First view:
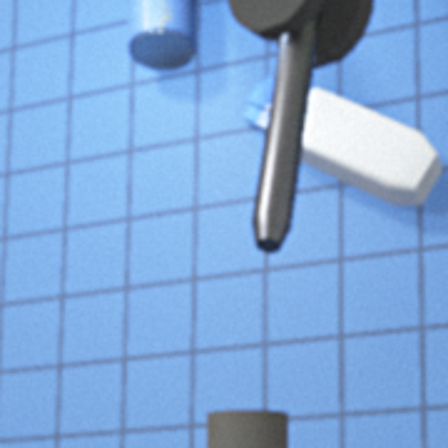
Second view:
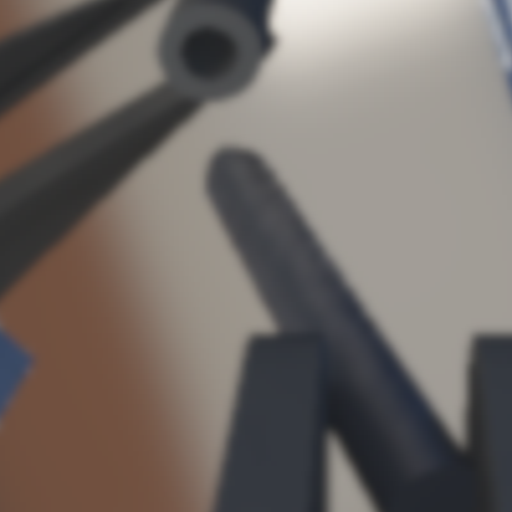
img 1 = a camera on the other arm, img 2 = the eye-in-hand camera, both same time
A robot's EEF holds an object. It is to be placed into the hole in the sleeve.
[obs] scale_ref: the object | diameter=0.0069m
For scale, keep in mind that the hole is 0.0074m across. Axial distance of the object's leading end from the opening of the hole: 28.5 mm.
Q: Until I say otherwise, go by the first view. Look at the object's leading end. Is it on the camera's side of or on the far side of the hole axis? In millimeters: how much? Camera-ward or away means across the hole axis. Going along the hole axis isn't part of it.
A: Far side, 4.7 mm

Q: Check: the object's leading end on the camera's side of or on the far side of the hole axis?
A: Far side

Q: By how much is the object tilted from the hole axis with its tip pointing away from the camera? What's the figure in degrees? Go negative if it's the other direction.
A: -19

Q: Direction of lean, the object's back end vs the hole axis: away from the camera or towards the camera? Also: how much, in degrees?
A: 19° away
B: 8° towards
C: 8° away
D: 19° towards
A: A

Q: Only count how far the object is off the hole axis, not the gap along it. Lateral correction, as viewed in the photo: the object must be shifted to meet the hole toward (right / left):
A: Left

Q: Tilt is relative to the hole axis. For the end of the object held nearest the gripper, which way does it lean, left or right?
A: right
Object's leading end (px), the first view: [268, 245]
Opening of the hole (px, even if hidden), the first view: [247, 413]
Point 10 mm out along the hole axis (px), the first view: [247, 352]
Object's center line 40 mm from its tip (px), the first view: [296, 57]
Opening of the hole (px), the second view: [209, 54]
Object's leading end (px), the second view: [229, 165]
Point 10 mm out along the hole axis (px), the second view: [198, 88]
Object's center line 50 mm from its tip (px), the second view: [403, 455]
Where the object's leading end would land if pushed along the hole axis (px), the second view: [255, 52]
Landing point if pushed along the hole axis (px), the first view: [268, 416]

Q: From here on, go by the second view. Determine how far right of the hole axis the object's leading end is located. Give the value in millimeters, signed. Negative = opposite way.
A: +5.4

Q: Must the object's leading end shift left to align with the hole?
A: Yes
